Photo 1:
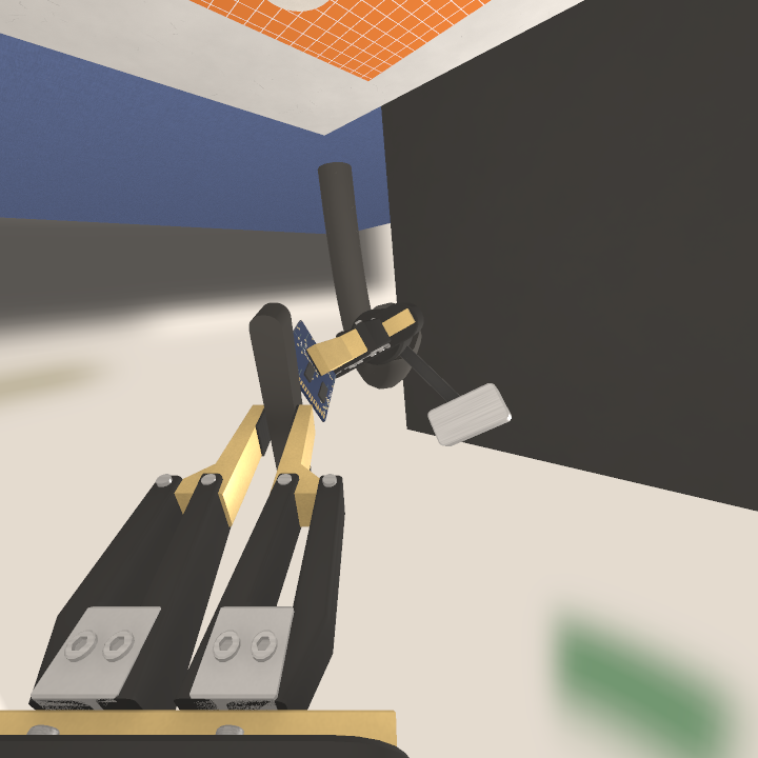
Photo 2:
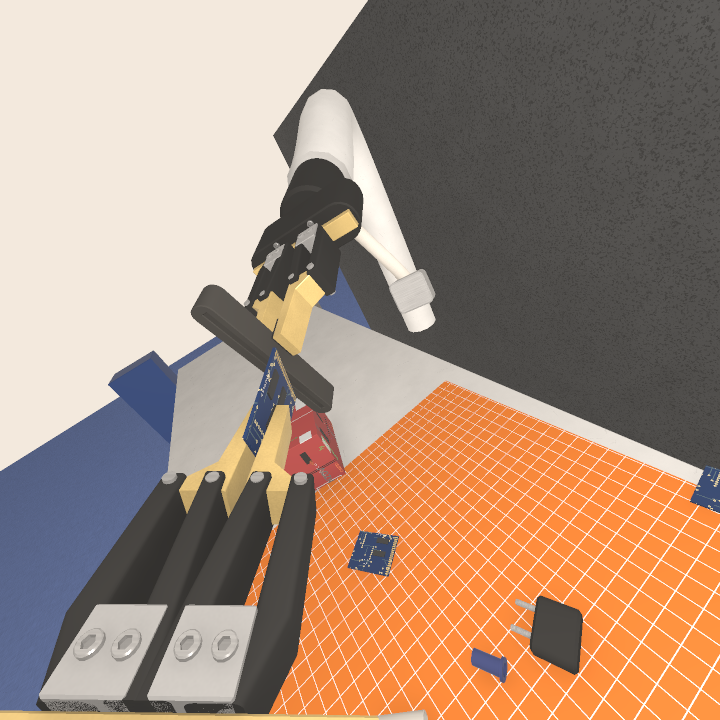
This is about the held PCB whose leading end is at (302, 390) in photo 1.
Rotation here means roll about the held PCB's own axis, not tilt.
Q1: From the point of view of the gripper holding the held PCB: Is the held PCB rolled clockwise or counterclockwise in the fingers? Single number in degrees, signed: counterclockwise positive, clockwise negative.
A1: 6.1
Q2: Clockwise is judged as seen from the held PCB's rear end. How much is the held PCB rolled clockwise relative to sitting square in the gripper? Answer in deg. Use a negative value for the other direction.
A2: -6.1
